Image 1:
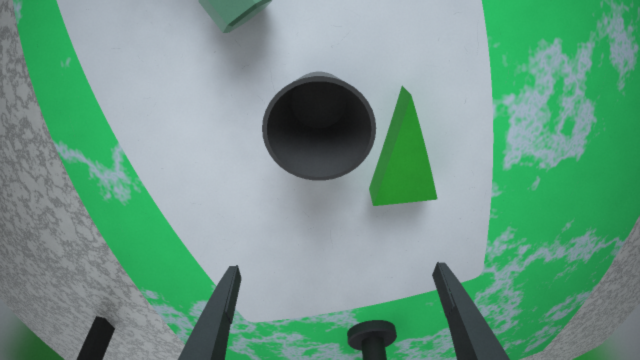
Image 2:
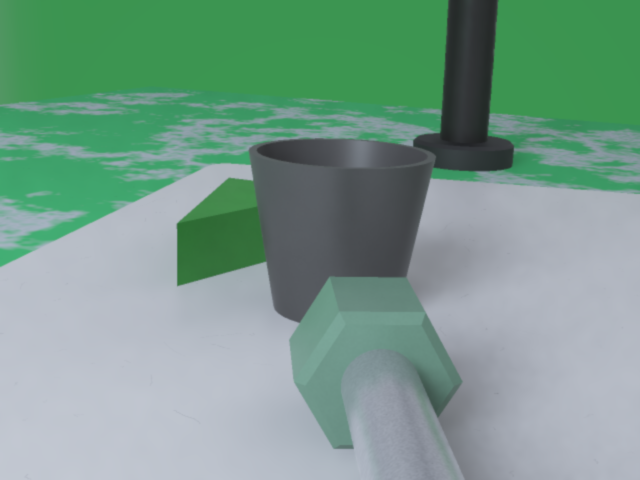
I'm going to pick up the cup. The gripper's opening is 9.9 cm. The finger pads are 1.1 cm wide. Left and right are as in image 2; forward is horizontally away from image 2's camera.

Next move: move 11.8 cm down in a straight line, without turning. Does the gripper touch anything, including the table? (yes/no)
no
